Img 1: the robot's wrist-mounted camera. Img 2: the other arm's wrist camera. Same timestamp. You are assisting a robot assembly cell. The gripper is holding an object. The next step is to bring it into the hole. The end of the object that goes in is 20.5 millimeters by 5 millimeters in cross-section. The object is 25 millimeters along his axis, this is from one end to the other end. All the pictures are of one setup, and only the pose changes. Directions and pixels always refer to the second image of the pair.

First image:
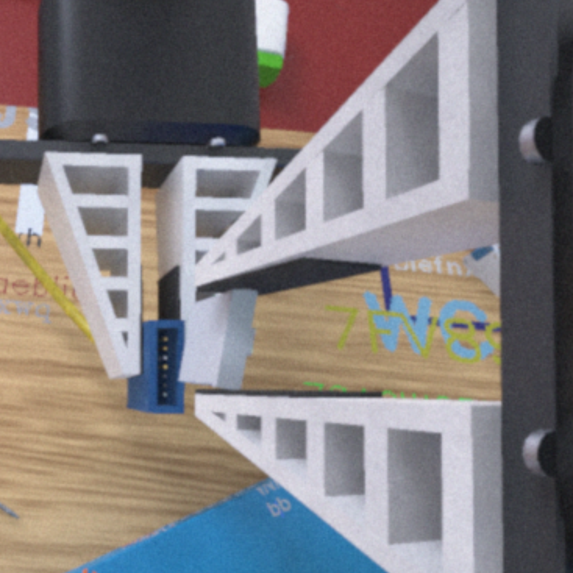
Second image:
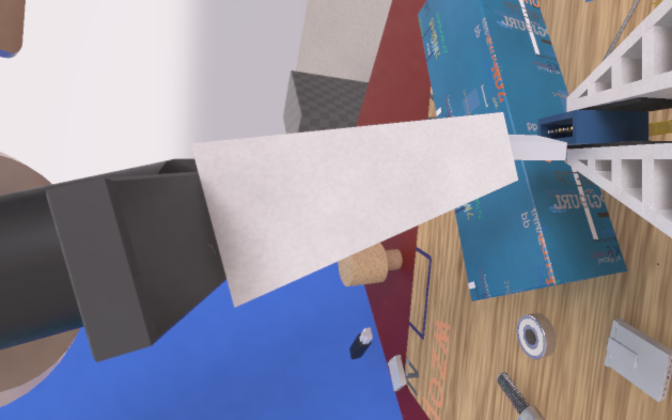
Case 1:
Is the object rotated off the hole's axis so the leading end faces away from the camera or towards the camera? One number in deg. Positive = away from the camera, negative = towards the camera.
-0.9

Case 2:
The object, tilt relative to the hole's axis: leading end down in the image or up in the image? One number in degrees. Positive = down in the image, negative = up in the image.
0.4

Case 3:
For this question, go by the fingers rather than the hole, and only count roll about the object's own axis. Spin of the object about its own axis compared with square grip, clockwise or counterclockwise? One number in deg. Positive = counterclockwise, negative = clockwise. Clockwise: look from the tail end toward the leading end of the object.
-9.4

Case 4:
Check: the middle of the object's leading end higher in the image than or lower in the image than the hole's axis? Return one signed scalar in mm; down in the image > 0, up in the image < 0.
5

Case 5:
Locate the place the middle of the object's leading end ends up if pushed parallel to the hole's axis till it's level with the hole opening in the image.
(564,146)

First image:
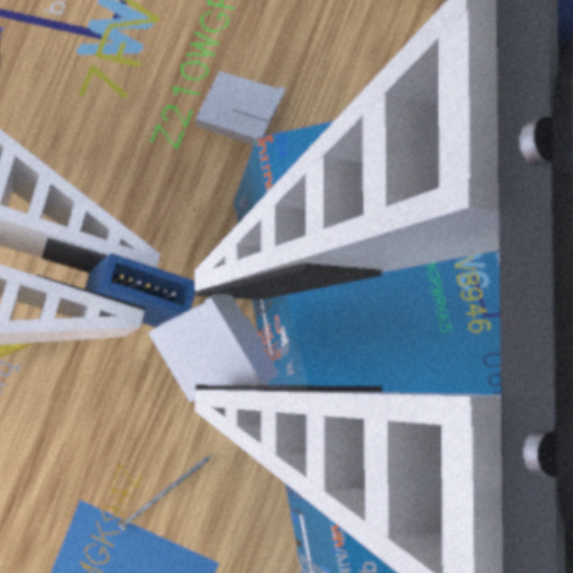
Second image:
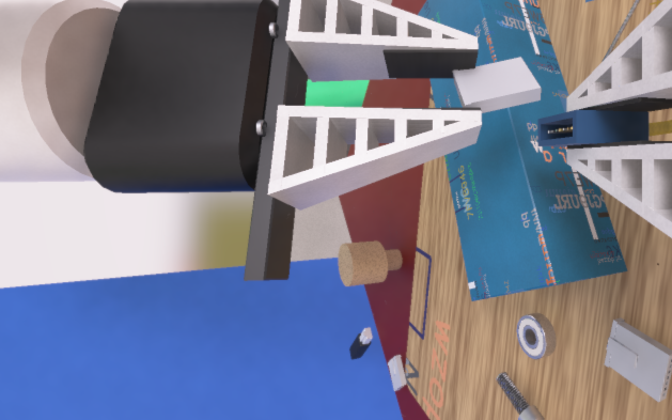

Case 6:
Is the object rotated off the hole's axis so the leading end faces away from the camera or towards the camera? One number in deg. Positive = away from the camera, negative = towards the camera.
-8.0

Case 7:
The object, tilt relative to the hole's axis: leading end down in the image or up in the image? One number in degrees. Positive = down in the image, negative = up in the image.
-14.2

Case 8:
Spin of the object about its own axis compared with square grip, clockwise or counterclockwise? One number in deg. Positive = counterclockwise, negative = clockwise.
29.4

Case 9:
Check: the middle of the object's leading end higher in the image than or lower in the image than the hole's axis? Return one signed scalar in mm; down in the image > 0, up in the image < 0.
-17

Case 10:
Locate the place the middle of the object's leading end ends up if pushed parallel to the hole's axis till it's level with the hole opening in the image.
(540,78)

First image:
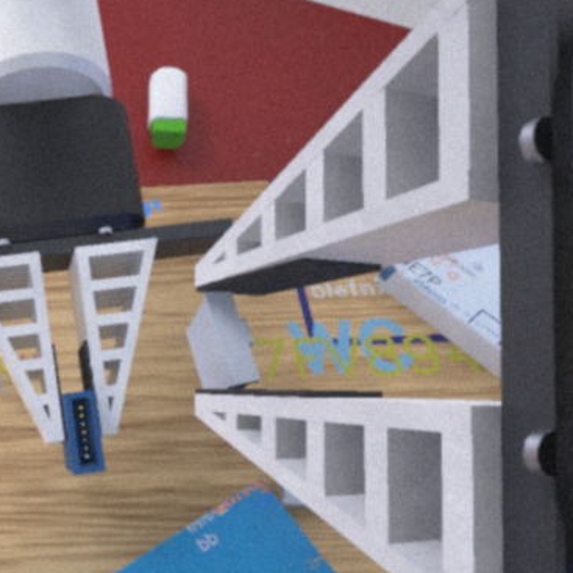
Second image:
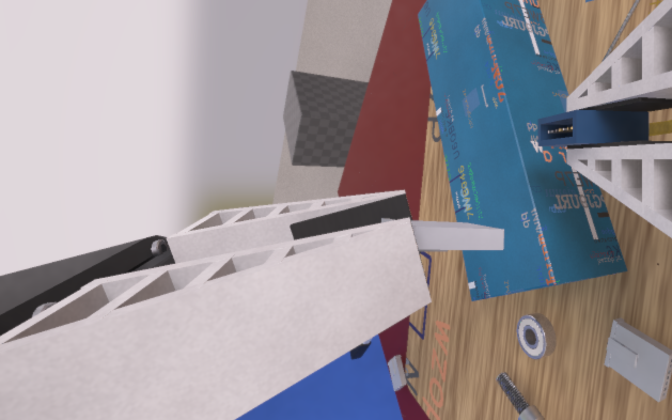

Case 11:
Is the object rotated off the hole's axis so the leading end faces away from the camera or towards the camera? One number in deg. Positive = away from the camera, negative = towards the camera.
12.0

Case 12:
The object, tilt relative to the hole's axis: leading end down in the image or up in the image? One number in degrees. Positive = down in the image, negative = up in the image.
5.2

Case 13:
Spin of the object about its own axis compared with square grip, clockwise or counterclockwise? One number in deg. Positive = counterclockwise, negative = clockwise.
13.1

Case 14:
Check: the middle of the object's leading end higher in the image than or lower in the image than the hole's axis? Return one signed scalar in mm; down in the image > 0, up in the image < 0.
30

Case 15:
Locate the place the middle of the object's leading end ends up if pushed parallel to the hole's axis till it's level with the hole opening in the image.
(579,231)

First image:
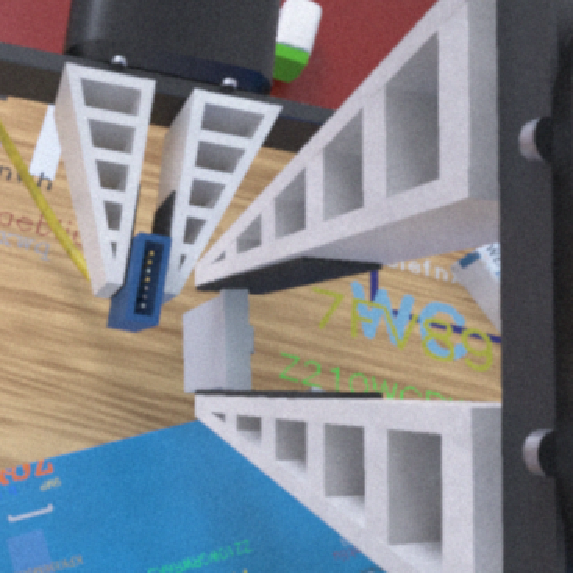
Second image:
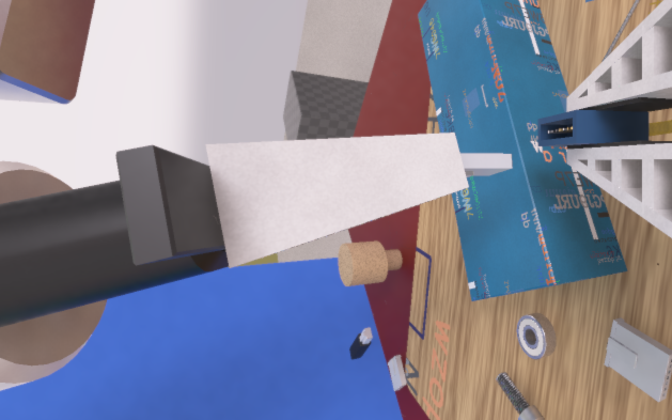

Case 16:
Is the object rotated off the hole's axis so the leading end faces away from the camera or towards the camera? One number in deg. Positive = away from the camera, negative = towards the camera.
4.0

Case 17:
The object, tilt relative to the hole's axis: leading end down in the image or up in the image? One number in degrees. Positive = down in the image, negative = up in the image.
0.3

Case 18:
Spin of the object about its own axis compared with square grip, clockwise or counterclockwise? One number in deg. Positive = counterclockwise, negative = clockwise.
0.0

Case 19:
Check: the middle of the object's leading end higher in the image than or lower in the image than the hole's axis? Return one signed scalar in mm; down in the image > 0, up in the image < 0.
12

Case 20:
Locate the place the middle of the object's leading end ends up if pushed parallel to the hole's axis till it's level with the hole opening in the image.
(529,165)

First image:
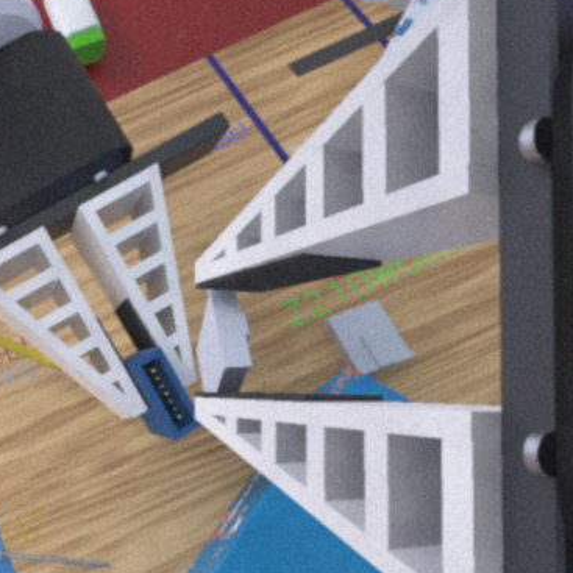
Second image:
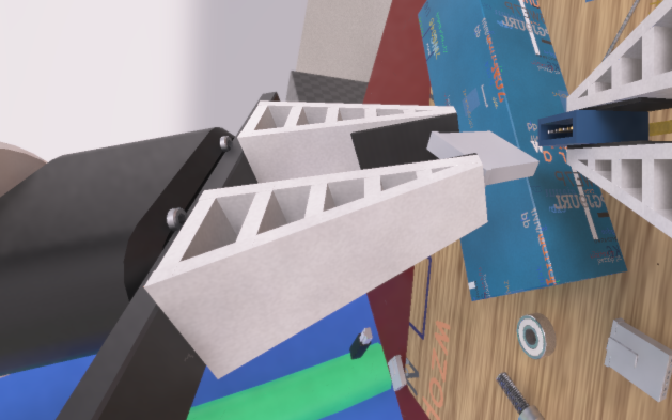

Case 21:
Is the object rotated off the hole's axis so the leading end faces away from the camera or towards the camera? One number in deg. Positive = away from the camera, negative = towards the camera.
32.7

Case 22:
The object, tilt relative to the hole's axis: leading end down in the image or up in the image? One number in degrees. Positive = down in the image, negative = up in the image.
-3.0

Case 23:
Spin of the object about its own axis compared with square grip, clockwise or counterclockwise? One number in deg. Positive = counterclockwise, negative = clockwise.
3.7

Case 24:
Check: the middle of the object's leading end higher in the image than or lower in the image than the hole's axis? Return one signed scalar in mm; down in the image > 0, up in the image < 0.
7

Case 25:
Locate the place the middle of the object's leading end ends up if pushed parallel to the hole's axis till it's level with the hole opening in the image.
(554,152)

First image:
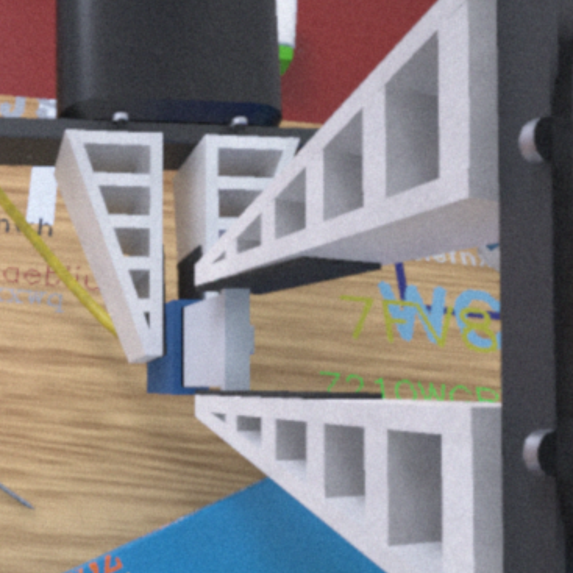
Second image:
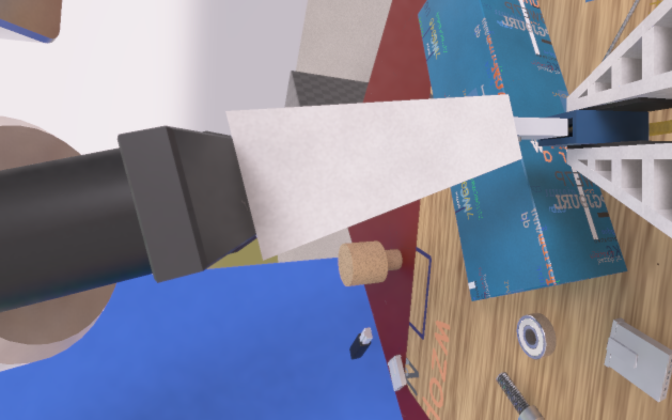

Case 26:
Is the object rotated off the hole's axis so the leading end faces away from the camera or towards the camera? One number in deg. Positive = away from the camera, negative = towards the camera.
0.0

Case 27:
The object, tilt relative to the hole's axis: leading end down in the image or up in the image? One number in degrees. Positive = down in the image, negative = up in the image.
0.0

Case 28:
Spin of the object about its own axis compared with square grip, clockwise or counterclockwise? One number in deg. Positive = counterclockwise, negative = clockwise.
0.0

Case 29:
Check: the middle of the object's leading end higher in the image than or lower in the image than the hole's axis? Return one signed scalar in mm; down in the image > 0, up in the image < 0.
0

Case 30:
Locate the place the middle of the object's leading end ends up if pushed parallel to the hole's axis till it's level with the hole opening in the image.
(555,129)
